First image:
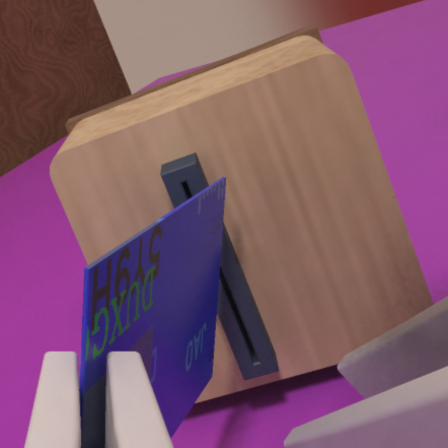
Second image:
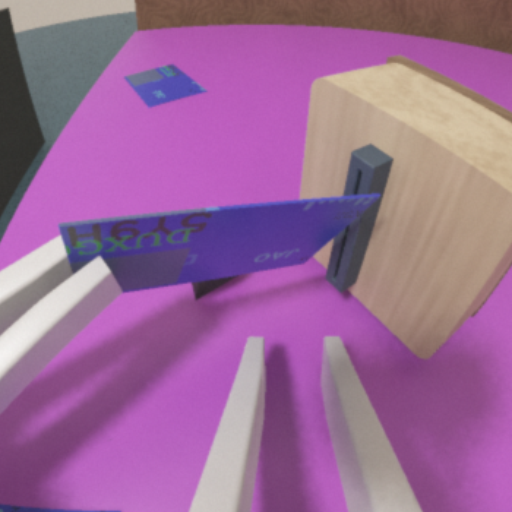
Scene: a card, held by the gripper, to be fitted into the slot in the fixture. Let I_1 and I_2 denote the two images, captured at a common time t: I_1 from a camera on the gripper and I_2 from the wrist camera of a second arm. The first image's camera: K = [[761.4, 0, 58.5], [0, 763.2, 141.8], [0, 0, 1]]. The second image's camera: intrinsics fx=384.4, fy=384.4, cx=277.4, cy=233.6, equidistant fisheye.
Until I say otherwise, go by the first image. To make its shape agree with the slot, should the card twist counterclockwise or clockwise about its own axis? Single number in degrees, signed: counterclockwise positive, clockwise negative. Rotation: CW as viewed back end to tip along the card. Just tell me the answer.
24
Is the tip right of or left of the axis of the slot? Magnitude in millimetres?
0.9 mm left
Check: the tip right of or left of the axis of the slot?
Left
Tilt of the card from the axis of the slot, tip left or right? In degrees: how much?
16° right
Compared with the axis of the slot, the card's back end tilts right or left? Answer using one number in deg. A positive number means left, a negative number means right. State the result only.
16
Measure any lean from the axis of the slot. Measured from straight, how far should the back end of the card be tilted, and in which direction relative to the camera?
8°, away from the camera
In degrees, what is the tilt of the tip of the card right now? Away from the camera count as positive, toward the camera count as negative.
+8°
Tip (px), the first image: [217, 278]
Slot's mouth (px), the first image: [220, 275]
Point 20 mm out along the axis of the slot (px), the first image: [223, 309]
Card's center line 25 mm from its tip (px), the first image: [189, 309]
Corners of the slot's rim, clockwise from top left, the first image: [182, 187], [187, 185], [257, 359], [252, 360]
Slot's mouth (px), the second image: [345, 232]
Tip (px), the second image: [336, 234]
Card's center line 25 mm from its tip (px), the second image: [272, 243]
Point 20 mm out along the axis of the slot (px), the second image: [302, 257]
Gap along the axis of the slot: 4.0 mm
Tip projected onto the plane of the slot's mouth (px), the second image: [344, 229]
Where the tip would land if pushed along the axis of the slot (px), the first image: [217, 272]
